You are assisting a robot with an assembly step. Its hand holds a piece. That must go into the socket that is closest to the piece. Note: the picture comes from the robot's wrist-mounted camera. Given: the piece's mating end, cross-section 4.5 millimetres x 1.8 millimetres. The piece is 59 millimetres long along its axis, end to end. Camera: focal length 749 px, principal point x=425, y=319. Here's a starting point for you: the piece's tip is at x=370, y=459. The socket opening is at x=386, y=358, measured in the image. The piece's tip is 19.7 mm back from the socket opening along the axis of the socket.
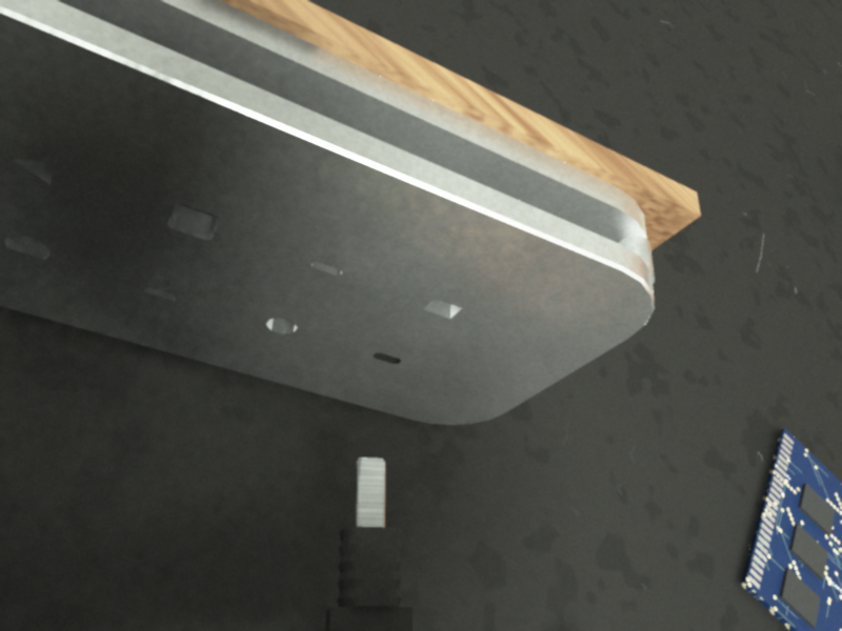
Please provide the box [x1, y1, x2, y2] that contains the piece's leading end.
[358, 457, 383, 460]
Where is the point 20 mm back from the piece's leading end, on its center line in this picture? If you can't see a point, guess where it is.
x=368, y=599
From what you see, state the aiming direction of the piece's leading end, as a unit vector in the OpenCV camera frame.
[-0.02, -0.90, 0.43]
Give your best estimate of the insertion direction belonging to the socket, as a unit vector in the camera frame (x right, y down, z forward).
[0.06, -0.85, 0.52]
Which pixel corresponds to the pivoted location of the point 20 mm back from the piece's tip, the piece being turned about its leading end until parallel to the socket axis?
x=357, y=596
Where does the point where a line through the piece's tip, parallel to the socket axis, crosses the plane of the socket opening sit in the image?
x=382, y=346
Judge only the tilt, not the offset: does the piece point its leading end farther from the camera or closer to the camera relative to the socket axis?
closer
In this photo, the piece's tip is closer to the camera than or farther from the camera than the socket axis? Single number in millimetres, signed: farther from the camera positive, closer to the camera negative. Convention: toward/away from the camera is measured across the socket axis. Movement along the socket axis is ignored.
-4.0
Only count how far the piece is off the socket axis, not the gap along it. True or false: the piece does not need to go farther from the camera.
False
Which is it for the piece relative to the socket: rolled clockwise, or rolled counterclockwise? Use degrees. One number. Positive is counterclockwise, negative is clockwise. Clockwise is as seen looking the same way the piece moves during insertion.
15
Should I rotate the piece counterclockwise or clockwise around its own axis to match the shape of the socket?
clockwise
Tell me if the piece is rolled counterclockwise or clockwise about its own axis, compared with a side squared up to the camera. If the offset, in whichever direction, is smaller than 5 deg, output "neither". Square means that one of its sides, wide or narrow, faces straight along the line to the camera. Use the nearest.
clockwise
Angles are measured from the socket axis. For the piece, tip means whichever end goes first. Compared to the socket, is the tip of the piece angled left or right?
Left.
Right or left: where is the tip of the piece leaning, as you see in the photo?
left
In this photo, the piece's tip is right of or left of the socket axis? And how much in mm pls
left, 1.0 mm
